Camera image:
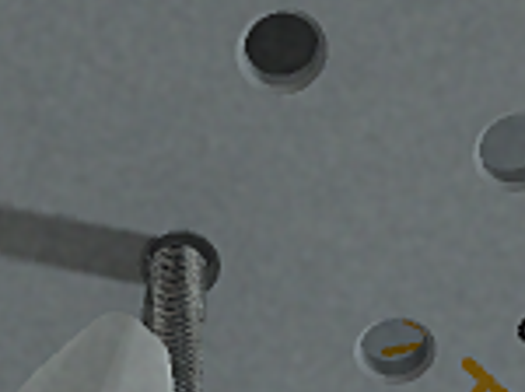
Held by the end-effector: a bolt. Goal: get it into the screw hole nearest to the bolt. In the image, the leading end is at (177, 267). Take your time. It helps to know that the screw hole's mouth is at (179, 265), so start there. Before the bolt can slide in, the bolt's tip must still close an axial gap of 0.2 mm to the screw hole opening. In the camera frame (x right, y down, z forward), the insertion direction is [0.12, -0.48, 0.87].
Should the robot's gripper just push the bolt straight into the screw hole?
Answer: Yes. It's lined up and straight, so guide it straight in.
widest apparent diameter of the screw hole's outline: 68 px
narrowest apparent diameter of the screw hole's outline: 60 px
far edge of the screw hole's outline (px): (175, 295)
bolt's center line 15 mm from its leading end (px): (170, 346)
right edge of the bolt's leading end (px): (205, 271)
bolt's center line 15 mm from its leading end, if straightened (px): (167, 343)
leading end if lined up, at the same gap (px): (179, 266)
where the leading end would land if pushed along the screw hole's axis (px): (177, 266)
